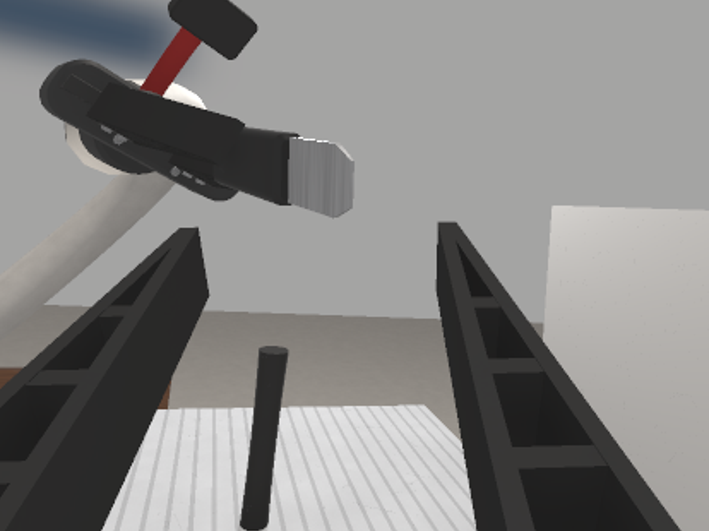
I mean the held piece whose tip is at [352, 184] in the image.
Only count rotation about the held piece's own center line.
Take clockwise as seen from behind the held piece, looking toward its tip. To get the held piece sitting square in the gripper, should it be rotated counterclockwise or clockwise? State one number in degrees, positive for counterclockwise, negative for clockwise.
31.9

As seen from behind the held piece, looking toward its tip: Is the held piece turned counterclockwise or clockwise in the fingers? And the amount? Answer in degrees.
clockwise, 31.9°

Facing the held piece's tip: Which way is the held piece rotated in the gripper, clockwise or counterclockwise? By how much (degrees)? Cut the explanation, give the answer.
counterclockwise, 31.9°
